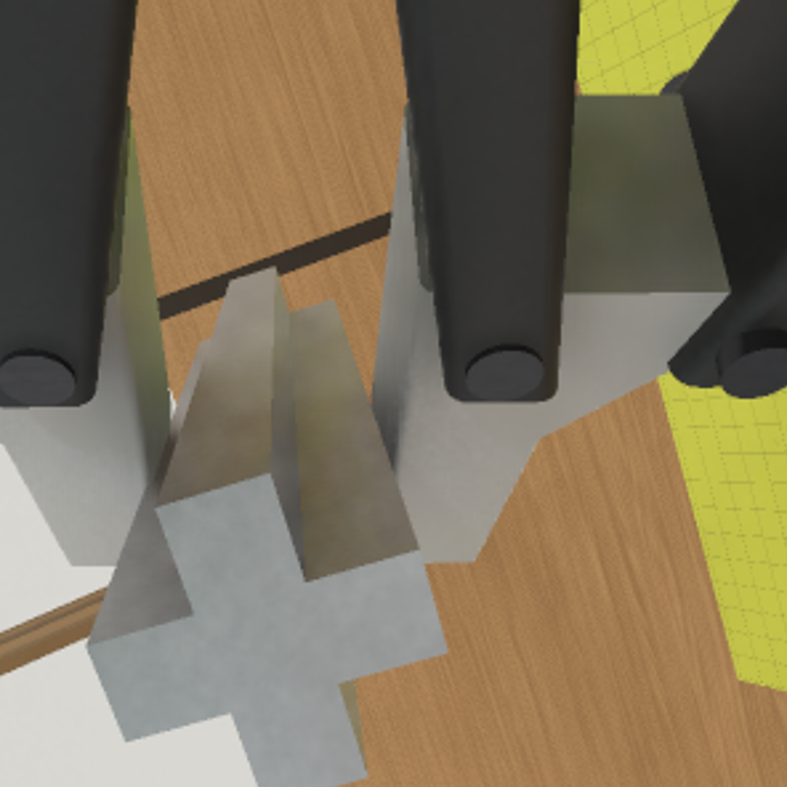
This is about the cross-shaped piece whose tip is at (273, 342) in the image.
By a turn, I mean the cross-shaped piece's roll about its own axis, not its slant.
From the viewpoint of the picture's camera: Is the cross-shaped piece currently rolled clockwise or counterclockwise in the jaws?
counterclockwise
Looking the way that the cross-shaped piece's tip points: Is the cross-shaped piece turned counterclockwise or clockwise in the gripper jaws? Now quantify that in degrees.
counterclockwise, 17°
